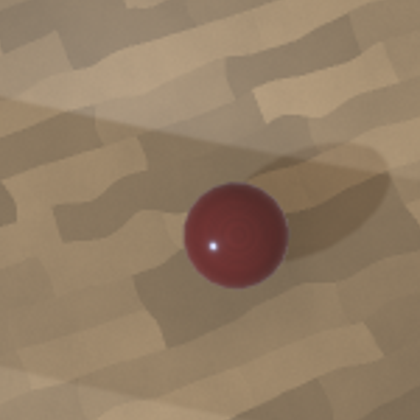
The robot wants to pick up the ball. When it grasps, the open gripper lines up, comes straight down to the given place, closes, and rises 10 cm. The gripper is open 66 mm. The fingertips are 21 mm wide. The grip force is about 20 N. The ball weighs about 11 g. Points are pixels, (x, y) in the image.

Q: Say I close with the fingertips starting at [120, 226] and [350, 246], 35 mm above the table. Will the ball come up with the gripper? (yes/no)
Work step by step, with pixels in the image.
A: Way in: clear.
Between the pads: nothing. They close 3 mm short of it.
Answer: no
